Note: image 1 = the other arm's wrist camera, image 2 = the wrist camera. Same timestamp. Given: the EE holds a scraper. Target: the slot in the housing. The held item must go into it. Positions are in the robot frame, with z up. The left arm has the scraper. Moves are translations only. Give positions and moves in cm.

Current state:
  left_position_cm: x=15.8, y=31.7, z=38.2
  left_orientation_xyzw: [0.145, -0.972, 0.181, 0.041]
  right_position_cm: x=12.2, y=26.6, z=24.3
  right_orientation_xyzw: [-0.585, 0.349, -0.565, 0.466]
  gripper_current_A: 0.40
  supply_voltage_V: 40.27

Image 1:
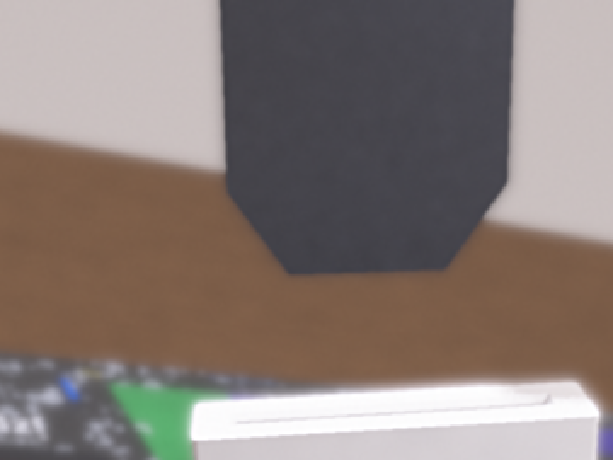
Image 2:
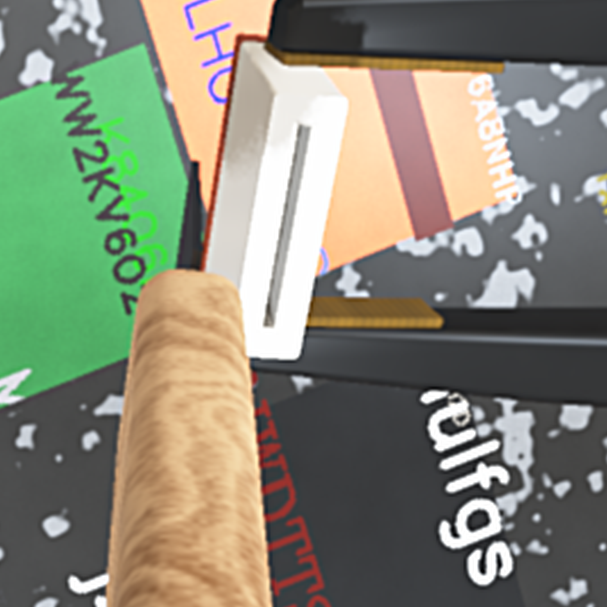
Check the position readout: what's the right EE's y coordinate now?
26.6 cm

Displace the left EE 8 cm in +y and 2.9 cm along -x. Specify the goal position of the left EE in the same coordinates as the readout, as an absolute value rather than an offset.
x=12.9, y=39.7, z=38.2
